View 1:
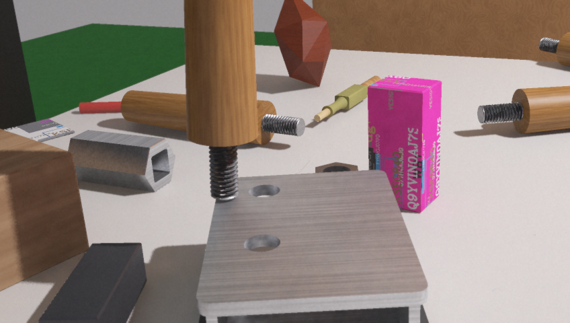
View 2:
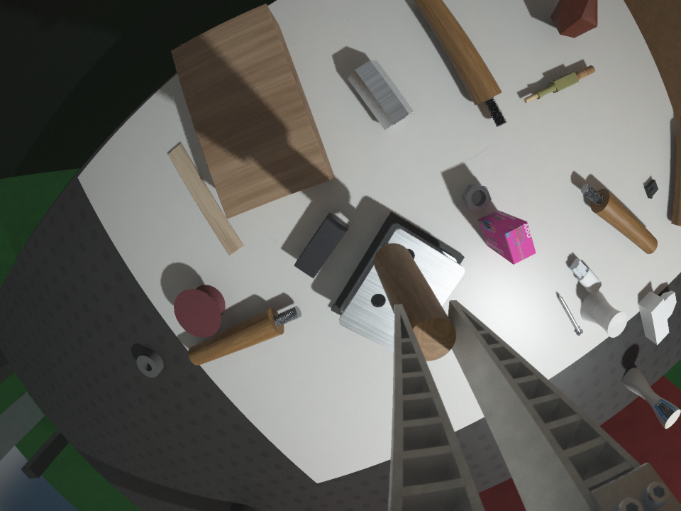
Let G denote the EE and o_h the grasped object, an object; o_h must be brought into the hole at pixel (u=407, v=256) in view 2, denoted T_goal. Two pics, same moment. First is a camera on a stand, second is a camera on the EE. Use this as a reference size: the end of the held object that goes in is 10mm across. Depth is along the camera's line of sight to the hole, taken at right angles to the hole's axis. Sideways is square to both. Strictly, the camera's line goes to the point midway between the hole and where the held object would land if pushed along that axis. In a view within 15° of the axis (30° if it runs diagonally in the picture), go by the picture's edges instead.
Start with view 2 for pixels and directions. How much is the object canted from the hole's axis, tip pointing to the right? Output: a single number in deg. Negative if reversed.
-2.7
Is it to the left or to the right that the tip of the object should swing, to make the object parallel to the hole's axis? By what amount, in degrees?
2.7° right
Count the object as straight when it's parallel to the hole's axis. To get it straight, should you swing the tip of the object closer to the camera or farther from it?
farther
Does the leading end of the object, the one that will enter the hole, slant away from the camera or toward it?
toward
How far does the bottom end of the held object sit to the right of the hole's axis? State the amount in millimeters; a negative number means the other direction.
-11.4
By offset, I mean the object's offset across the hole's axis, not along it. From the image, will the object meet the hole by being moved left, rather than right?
No
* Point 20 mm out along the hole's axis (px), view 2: [411, 264]
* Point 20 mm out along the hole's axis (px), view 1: [260, 137]
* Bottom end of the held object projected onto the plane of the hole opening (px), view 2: [387, 251]
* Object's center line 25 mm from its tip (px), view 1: [222, 126]
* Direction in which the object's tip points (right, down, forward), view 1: [0.00, 0.94, 0.34]
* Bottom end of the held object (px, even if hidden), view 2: [387, 251]
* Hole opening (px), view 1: [264, 190]
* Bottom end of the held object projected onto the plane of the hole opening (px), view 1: [224, 197]
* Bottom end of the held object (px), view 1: [224, 195]
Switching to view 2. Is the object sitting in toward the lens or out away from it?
in
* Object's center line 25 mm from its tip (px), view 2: [393, 263]
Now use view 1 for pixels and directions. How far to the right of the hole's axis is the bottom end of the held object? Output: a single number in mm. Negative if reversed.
-14.1
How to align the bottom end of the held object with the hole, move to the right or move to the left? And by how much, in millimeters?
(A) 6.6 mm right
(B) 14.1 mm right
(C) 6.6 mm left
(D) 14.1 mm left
B
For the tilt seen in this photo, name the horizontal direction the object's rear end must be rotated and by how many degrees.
Left, 3.3°
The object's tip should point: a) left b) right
b
